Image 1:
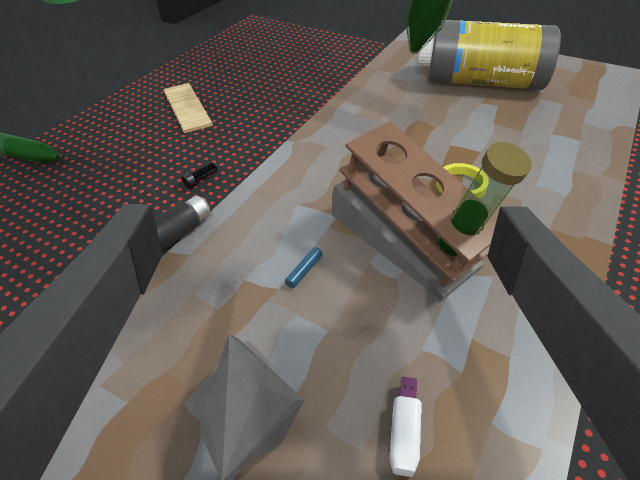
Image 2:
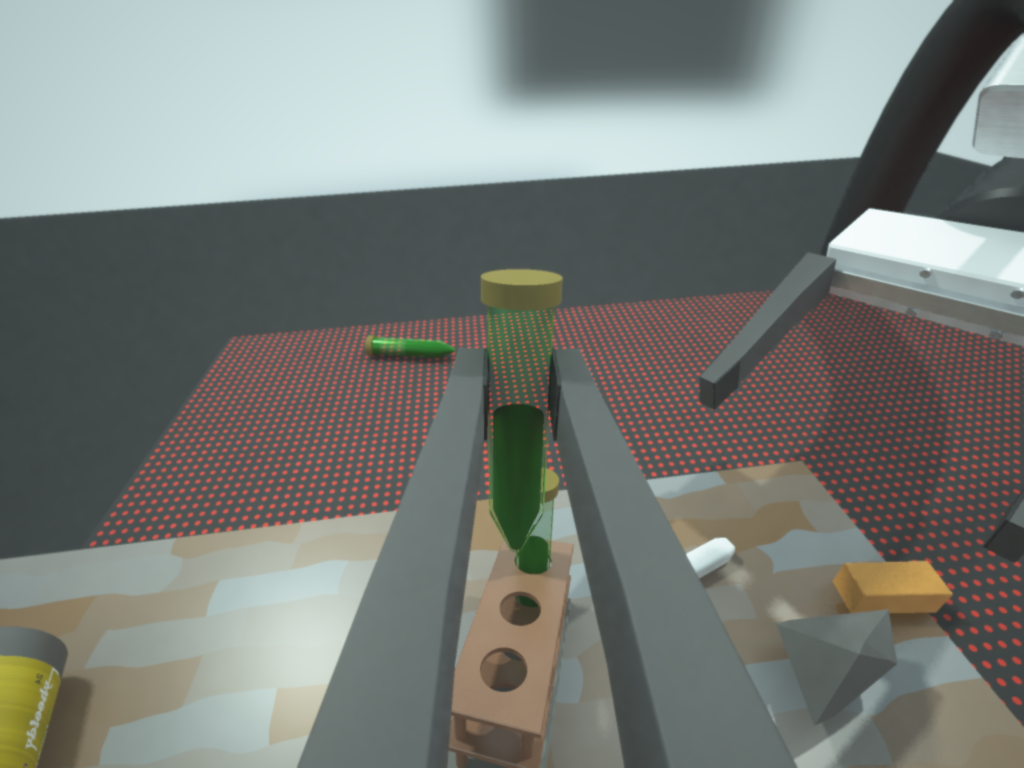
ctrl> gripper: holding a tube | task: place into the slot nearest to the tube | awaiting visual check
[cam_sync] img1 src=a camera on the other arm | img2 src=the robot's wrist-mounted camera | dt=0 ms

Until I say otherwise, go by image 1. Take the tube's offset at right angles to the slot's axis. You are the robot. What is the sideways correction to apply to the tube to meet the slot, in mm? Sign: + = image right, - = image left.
+6.7 mm

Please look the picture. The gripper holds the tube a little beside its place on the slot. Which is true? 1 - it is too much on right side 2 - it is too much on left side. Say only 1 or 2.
2
